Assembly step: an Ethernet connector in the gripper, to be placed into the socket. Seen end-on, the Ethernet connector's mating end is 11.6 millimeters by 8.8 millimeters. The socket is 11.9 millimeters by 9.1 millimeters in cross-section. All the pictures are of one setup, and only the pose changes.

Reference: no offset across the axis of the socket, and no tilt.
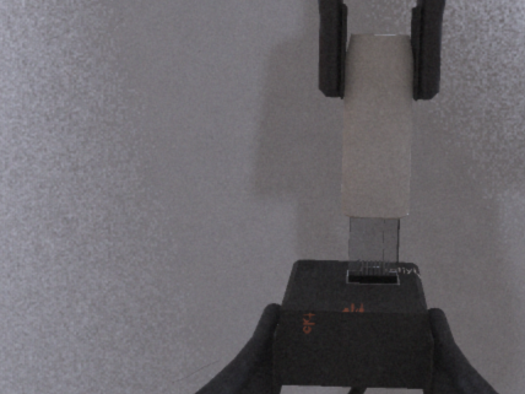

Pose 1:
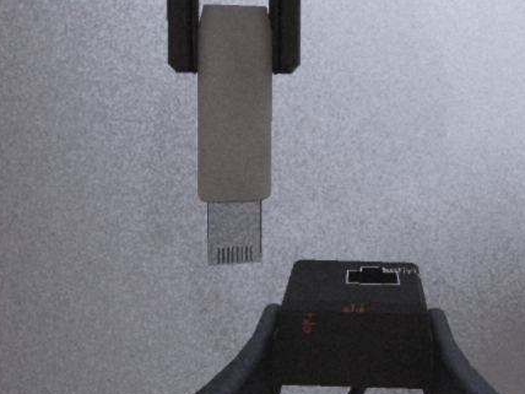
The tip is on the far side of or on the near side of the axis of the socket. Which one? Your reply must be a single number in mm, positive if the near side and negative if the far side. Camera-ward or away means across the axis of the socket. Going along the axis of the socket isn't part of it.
5.0
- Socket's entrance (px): (372, 277)
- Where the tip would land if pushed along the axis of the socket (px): (234, 288)

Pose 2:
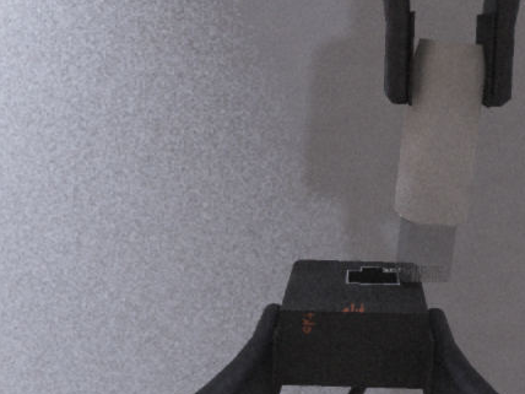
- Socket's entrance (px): (372, 277)
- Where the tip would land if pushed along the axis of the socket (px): (421, 279)

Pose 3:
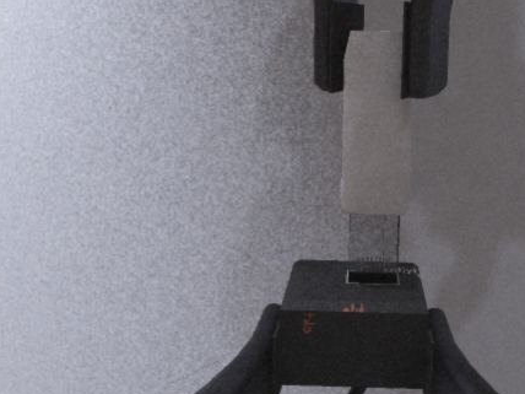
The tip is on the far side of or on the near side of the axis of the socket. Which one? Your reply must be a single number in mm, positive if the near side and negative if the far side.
-0.1
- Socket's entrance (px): (372, 277)
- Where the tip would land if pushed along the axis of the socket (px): (372, 277)

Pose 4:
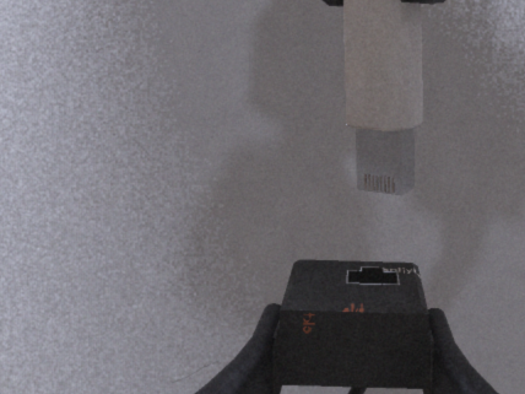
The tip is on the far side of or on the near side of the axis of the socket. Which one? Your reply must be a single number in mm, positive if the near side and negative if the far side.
3.0
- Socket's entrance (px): (372, 277)
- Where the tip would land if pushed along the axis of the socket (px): (382, 283)

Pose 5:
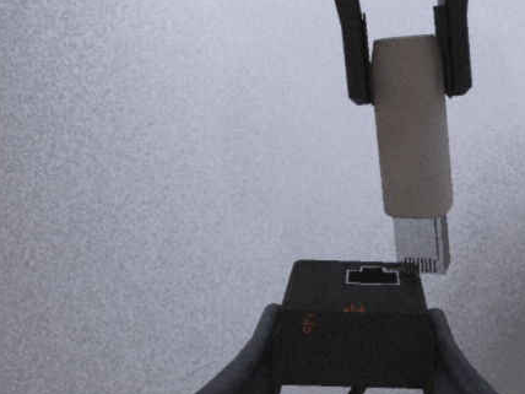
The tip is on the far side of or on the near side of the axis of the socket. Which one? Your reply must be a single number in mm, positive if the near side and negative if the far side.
-3.7
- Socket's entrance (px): (372, 277)
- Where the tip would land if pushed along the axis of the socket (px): (424, 274)

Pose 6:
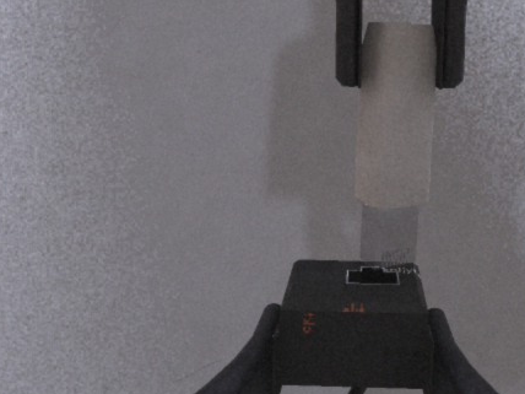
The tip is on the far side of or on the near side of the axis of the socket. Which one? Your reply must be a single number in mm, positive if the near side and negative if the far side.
0.4
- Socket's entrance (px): (372, 277)
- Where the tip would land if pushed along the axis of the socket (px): (387, 278)
